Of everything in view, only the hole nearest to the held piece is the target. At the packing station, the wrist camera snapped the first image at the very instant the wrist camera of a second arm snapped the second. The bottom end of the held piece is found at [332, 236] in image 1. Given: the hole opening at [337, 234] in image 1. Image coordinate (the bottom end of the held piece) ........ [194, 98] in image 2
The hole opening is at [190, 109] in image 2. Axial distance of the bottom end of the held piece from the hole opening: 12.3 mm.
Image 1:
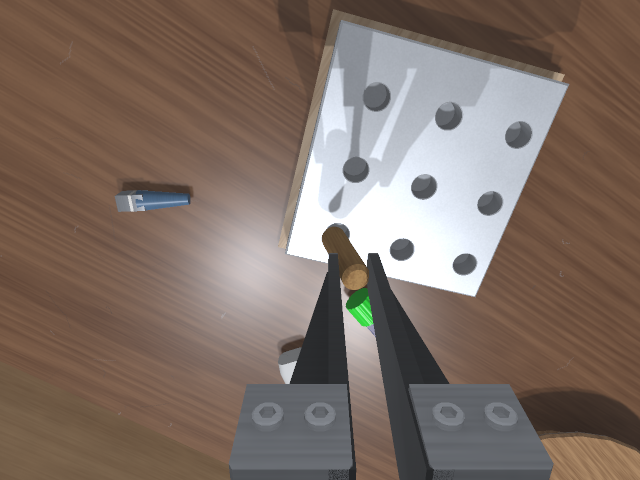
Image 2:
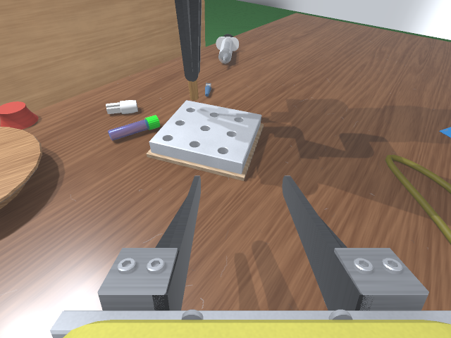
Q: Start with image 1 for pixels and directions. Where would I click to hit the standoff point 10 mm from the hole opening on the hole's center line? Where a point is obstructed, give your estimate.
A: [338, 244]
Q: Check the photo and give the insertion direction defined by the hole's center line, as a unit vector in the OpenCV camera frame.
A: [0.00, -0.39, 0.92]
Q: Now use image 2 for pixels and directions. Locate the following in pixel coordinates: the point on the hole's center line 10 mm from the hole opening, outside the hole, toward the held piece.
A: [190, 101]
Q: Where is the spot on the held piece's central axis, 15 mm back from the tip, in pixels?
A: [193, 86]
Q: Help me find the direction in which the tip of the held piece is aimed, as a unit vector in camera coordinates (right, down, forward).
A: [-0.01, 0.57, 0.82]
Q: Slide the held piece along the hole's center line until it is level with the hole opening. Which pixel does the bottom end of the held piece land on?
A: [195, 109]
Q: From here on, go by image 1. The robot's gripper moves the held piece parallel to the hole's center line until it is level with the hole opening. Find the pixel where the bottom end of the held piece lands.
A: [331, 224]
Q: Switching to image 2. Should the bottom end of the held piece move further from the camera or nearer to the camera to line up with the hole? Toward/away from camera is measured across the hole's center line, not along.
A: nearer
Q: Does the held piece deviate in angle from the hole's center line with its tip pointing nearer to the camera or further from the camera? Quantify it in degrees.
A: 11° further
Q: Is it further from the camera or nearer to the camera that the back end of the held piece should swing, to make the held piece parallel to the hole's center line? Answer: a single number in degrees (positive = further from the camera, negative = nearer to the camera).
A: 11
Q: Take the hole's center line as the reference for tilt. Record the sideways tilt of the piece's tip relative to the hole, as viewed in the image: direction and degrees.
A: Right, 3°
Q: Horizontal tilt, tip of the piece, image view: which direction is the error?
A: Right
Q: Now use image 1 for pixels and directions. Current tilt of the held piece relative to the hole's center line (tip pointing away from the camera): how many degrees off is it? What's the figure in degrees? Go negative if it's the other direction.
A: -2
